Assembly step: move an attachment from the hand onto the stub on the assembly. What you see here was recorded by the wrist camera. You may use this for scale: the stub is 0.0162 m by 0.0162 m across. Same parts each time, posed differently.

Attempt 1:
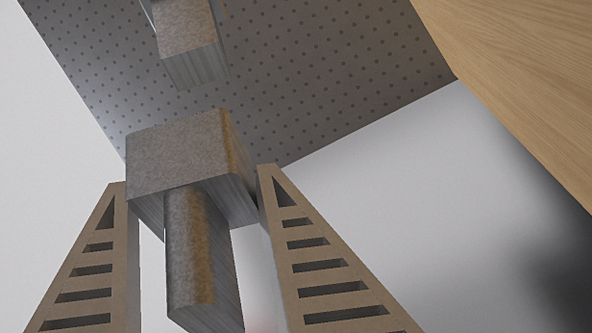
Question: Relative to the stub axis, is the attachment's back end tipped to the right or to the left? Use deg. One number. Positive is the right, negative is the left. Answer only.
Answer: -4

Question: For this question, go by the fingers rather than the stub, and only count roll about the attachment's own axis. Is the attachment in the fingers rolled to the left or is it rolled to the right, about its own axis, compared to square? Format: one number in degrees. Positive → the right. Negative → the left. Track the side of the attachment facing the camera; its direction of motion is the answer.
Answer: -15

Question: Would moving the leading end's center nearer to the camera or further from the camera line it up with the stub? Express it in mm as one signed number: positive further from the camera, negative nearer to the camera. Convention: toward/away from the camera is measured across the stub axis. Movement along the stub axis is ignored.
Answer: -1.7

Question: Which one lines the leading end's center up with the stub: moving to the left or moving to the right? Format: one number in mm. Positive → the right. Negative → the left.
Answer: +5.9
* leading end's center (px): (191, 147)
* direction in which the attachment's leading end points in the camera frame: [-0.10, -0.73, 0.67]
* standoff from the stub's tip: 23.0 mm

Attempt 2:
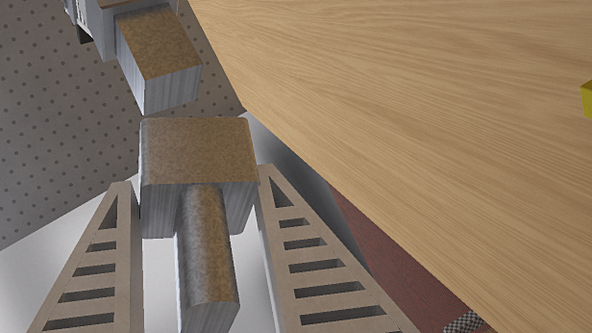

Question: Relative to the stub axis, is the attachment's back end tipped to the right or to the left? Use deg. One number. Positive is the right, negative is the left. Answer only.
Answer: -17

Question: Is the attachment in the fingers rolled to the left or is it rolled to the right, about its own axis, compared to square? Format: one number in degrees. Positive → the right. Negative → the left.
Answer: +10

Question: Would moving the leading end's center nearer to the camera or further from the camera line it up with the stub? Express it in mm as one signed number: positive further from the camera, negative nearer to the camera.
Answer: -0.3

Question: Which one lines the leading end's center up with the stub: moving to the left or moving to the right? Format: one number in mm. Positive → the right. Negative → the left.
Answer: +2.4
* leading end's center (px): (190, 148)
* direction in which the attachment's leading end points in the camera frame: [-0.10, -0.73, 0.67]
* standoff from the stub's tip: 17.1 mm

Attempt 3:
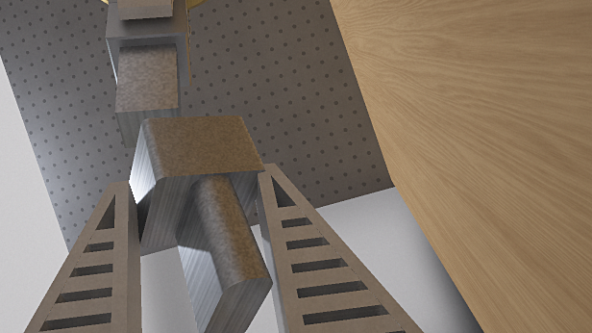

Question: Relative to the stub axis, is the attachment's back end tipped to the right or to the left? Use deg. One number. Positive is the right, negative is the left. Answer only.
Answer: +12

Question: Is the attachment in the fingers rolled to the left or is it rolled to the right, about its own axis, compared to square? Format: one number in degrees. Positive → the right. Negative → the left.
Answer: +18

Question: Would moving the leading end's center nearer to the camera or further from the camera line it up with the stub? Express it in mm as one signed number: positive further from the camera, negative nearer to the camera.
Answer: +3.8

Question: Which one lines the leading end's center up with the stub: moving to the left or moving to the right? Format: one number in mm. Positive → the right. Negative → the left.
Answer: -8.7
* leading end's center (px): (184, 152)
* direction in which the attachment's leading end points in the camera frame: [-0.27, -0.64, 0.72]
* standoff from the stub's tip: 10.3 mm

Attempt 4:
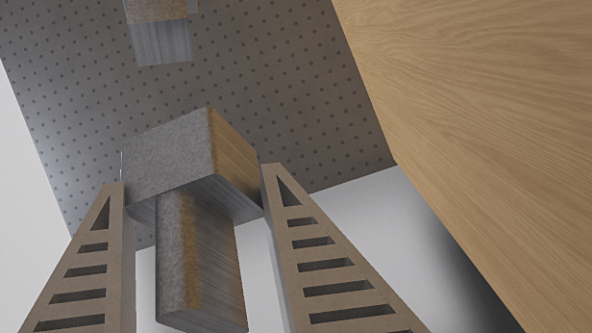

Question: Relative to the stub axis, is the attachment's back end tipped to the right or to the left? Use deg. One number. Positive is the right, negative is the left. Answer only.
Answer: -1

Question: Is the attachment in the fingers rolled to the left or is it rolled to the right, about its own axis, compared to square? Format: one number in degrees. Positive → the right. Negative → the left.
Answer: -27

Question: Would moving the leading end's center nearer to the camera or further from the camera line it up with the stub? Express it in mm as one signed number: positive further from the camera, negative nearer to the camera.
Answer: -8.7

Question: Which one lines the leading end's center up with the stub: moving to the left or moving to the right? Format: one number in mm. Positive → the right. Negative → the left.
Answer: -5.4
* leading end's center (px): (190, 147)
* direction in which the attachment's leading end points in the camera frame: [-0.09, -0.75, 0.65]
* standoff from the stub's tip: 29.0 mm

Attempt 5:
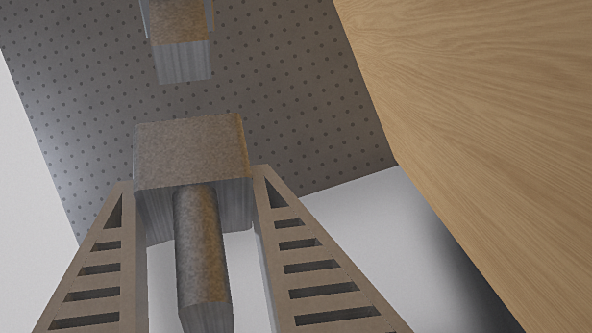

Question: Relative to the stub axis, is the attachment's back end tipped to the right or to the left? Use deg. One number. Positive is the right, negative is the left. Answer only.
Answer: 0

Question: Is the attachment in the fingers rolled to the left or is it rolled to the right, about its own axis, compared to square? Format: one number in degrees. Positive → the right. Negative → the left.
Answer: 0

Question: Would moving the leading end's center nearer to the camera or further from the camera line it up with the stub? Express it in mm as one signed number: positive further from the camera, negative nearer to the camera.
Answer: 0.0

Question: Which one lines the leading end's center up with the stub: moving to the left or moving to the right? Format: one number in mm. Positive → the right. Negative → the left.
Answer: 0.0
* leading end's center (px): (190, 148)
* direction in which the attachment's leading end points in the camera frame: [-0.10, -0.73, 0.67]
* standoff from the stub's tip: 29.4 mm

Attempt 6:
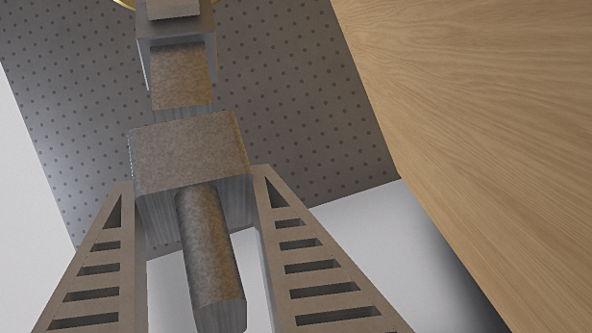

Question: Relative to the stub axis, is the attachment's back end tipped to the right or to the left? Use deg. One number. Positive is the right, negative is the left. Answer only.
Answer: +6

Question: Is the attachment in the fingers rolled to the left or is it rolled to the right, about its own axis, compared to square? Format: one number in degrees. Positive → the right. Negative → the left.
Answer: 0

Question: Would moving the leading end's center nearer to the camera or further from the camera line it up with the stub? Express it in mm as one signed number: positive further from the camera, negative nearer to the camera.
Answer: +6.1

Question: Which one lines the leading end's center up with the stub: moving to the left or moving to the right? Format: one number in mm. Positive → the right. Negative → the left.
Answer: +0.6
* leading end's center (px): (185, 148)
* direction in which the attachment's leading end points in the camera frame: [-0.20, -0.73, 0.66]
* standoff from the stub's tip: 11.7 mm

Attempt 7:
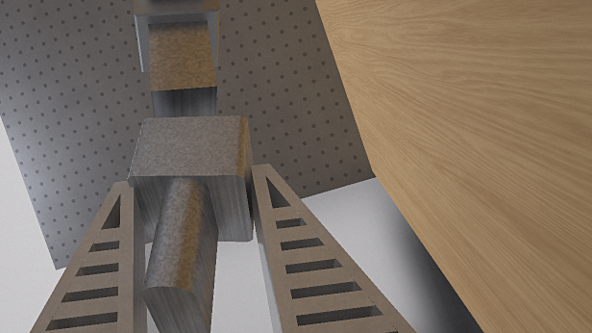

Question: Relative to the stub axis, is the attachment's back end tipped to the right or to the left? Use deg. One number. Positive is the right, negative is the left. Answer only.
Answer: -11

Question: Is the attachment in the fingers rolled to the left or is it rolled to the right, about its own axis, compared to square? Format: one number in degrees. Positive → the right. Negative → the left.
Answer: -4

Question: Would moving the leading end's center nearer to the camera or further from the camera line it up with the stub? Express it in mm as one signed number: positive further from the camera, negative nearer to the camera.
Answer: -5.5

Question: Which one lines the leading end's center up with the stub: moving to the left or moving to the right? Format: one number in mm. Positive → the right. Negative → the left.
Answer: -3.0
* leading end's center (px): (201, 151)
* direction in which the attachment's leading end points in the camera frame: [0.10, -0.66, 0.75]
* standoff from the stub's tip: 9.5 mm

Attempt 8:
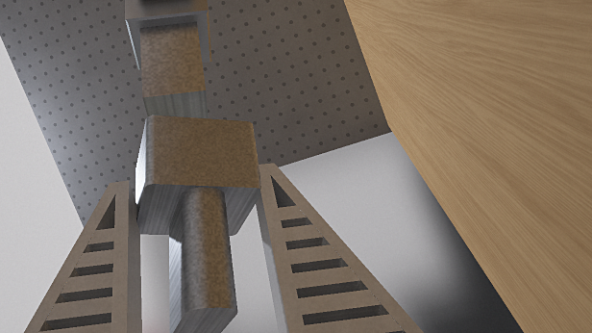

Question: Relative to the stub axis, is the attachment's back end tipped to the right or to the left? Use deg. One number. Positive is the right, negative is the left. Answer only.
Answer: -2

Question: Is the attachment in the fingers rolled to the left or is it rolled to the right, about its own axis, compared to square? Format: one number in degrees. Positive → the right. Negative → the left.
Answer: +15

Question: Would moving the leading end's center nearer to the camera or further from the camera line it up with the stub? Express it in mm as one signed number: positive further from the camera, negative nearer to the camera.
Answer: +2.8

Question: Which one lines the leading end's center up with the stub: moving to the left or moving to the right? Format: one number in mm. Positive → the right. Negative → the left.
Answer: -2.9
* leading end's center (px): (191, 146)
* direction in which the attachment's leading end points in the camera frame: [-0.07, -0.76, 0.64]
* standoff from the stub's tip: 12.7 mm
